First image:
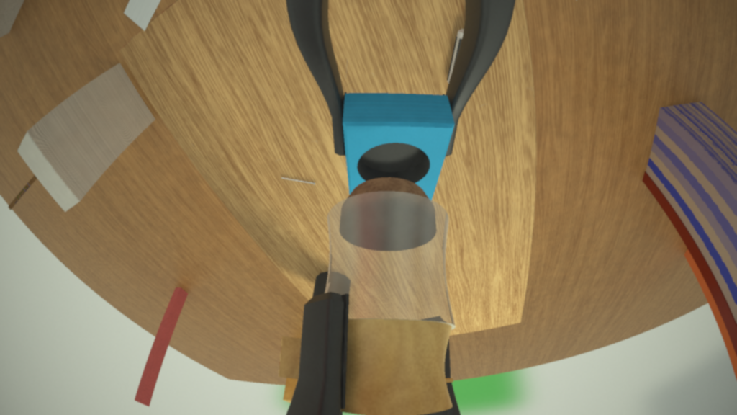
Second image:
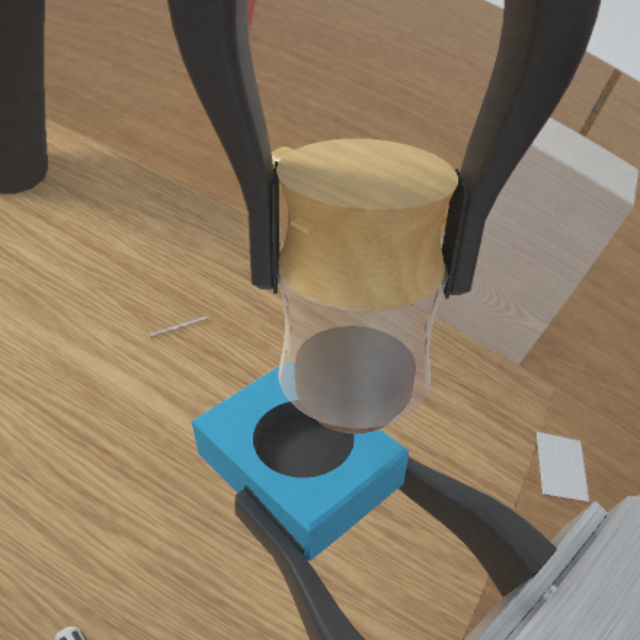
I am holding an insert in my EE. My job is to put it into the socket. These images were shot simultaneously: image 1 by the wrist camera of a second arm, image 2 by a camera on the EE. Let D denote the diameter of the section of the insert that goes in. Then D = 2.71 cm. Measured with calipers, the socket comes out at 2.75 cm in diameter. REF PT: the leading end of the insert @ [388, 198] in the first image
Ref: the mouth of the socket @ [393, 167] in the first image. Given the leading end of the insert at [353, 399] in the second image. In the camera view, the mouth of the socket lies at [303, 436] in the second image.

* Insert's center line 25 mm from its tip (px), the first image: [387, 281]
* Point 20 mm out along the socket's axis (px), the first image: [396, 214]
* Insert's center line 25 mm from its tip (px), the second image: [358, 312]
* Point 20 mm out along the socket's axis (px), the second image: [302, 384]
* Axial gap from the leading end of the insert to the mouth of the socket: 23 mm
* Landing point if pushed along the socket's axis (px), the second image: [349, 458]
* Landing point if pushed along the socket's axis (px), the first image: [385, 142]
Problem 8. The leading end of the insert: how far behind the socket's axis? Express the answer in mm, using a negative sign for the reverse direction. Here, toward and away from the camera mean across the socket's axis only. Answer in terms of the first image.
-14
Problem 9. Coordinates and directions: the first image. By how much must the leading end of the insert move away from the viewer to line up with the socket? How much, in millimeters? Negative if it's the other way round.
14
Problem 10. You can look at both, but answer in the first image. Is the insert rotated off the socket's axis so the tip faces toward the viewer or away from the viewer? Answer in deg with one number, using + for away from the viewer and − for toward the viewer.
-1
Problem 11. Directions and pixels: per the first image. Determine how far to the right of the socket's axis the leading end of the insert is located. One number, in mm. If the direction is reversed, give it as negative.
-2
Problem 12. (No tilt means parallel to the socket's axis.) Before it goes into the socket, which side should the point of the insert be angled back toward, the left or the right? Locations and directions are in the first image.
It should be angled back toward the left.
